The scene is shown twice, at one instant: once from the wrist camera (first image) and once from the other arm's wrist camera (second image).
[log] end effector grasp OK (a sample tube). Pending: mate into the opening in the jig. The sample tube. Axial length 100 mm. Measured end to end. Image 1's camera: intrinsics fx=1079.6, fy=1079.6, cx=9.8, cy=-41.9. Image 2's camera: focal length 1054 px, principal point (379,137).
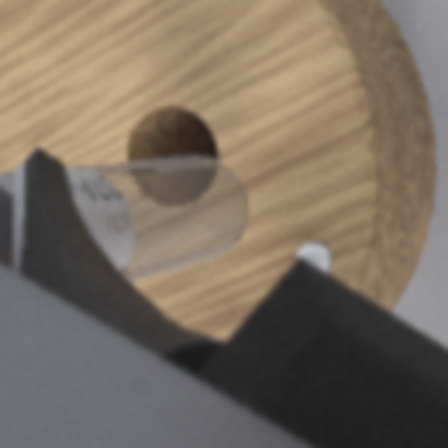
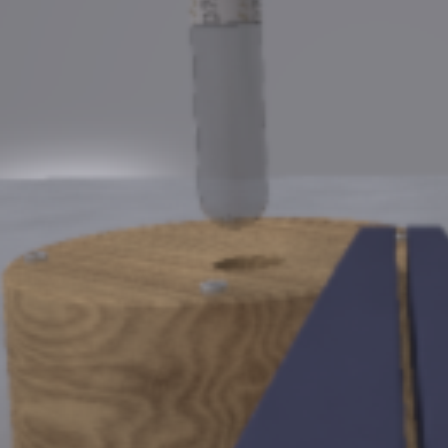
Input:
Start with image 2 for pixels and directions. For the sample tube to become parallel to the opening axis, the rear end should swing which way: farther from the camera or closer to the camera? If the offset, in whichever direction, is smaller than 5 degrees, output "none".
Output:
none
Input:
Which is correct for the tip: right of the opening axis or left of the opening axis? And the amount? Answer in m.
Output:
left, 0.0031 m
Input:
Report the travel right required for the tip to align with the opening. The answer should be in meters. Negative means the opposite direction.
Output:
0.0031
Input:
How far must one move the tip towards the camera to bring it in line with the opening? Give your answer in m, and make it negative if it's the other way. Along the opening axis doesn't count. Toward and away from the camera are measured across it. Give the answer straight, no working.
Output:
-0.0149
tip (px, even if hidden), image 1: (216,203)
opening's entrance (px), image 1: (171,155)
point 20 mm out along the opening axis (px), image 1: (124,160)
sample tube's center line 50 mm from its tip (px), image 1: (75,231)
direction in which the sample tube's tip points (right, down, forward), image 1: [0.54, 0.12, 0.84]
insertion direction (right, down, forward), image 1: [0.53, 0.11, 0.84]
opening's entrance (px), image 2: (249,262)
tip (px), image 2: (235,227)
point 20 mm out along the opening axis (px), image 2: (245,186)
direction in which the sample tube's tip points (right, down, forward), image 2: [0.03, 1.00, 0.08]
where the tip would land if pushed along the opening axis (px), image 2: (237,275)
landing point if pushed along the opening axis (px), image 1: (240,198)
